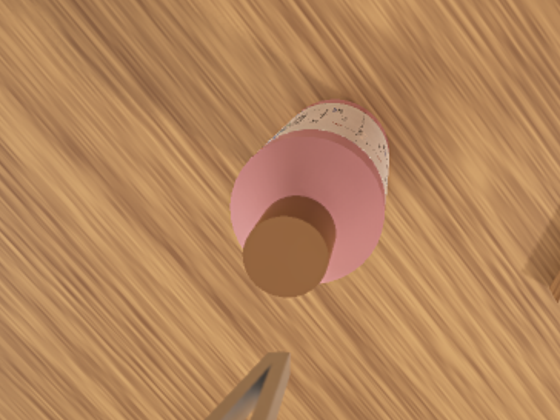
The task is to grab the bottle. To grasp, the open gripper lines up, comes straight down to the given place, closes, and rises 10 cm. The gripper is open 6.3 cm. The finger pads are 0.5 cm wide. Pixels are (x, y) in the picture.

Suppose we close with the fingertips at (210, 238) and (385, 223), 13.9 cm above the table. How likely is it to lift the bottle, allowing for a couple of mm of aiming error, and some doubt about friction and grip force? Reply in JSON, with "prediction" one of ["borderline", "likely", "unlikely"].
{"prediction": "likely"}
